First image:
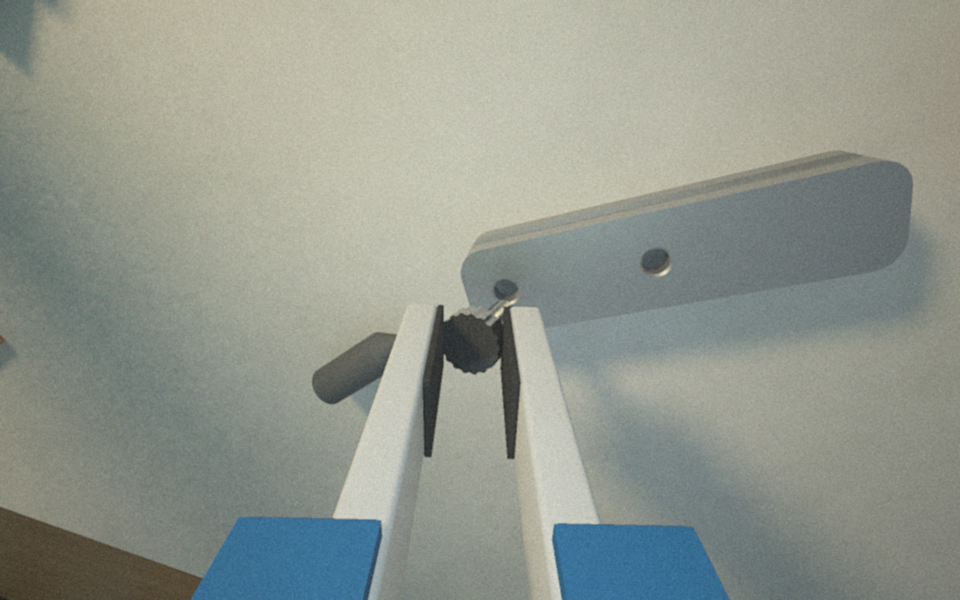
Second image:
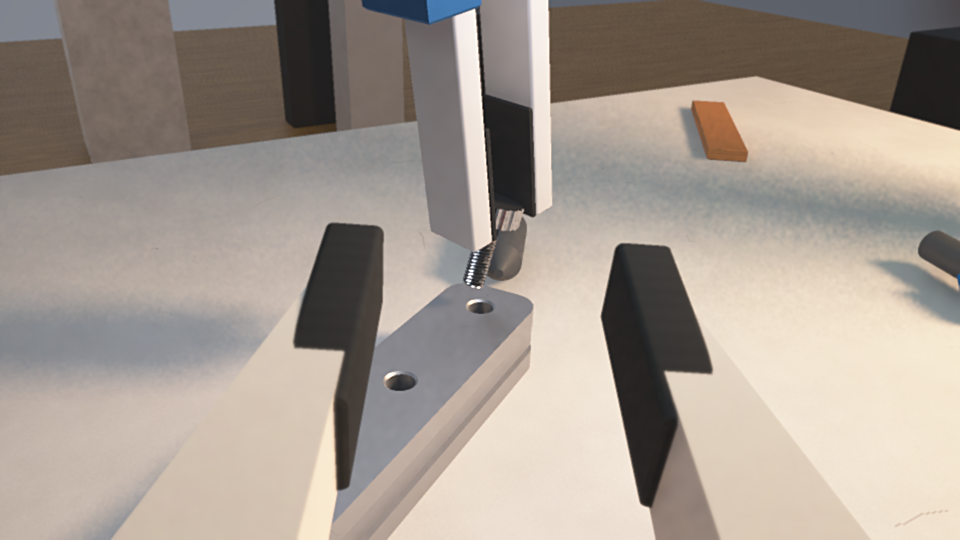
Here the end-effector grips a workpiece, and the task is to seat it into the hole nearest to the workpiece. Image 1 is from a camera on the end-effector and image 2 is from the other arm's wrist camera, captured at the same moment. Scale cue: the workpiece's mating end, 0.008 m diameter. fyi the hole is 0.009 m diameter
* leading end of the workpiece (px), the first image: (504, 310)
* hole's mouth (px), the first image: (506, 291)
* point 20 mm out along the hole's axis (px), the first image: (499, 316)
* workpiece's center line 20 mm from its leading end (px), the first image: (483, 330)
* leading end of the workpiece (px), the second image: (472, 283)
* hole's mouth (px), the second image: (480, 306)
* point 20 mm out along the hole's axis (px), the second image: (481, 255)
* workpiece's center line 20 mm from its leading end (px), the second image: (487, 231)
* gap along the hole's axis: 8 mm
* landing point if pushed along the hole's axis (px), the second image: (472, 303)
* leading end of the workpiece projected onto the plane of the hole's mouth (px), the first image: (506, 301)
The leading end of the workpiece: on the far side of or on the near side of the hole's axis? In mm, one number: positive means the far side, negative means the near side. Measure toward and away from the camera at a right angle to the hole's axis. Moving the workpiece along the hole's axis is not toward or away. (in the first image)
3
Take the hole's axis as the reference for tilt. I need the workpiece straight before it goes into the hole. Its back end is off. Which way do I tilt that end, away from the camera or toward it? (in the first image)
Away from the camera.
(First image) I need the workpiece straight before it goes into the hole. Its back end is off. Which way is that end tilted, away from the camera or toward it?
Toward the camera.
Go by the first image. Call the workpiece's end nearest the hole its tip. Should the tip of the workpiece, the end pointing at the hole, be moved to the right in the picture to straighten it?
No
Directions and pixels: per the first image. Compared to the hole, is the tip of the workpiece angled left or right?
Right.
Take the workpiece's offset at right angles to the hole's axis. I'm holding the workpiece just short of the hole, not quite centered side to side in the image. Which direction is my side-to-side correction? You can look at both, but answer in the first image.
Leftward.
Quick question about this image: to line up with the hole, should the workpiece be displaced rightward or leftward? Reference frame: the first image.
It should be displaced leftward.
